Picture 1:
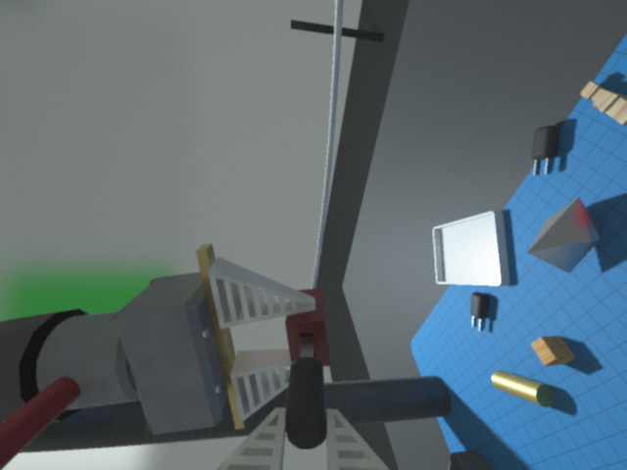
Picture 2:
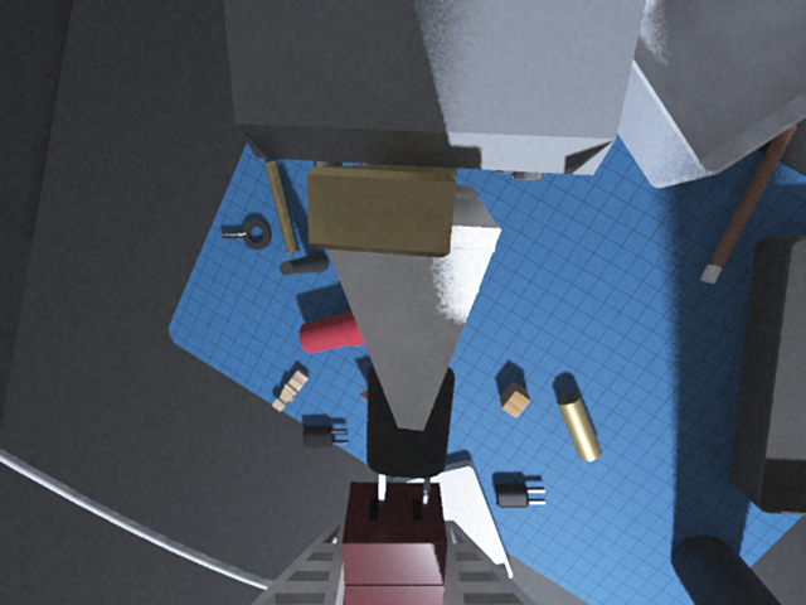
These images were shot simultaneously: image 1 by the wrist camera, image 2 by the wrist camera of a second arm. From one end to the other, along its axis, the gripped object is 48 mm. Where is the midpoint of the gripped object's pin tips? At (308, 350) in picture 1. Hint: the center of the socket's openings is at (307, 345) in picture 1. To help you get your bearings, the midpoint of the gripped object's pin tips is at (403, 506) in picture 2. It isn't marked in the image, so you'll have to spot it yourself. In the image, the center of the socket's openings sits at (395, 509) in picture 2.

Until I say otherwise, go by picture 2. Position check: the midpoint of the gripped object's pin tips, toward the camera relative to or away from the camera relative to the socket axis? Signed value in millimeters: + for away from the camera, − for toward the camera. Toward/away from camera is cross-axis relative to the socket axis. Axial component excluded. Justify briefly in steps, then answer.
Picture 2: tip at (403, 506), socket at (395, 509)
Picture 1: tip at (308, 350), socket at (307, 345)
Let g be the gap along the axis, d the offset away from picture 2's camera, and s the offset to the right in picture 2
s ≈ 2.4 mm
In picture 2 it looks 0.7 mm out along the axis: 0.64 g + 0.77 d - 0.01 s = 0.7
In picture 1 it looks 0.5 mm across the axis (right is positive): 0.99 d + 0.17 s = 0.5
Solving: g = 1.0 mm, d = 0.1 mm
Answer: 0.1
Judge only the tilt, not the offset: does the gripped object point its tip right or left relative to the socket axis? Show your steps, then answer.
Tip at (403, 506)
20 mm back along its center line: (406, 452)
If it were straight, that would be at (404, 453)
The difference has a component of 2.1 px right
At about 3.59 px/mm, that's 2.1 / 3.59 = 0.6 mm
Its tail end leans asin(0.6 / 20) = 2° that way, so its tip points left
Answer: left
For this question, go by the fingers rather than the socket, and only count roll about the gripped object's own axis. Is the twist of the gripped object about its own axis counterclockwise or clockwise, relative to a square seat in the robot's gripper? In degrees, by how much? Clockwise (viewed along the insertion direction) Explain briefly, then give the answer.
Across its tip, its midline runs from (379, 504) to (427, 508)
Square in the fingers, that would run from (379, 503) to (427, 510)
So it's rolled about 5° counterclockwise
Answer: counterclockwise, 5 degrees
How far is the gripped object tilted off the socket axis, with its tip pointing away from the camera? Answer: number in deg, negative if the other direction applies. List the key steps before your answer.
Tip at (403, 506)
20 mm back along its center line: (406, 452)
If it were straight, that would be at (404, 453)
The difference has a component of 1.2 px away from the camera
At about 2.65 px/mm, that's 1.2 / 2.65 = 0.5 mm
Its tail end leans asin(0.5 / 20) = 1° that way, so its tip points toward the camera
Answer: -1
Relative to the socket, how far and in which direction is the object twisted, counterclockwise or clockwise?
It's twisted 3° clockwise.
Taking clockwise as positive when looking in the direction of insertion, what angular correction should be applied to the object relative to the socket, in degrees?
-3°
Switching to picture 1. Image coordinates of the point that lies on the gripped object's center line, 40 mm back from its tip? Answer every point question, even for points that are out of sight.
(306, 414)
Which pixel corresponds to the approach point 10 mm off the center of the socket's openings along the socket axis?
(306, 357)
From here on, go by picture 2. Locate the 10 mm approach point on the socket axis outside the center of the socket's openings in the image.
(395, 484)
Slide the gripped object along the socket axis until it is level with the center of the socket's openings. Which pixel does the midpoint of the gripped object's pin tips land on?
(403, 509)
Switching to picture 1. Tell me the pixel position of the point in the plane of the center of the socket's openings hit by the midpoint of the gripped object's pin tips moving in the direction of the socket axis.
(308, 349)
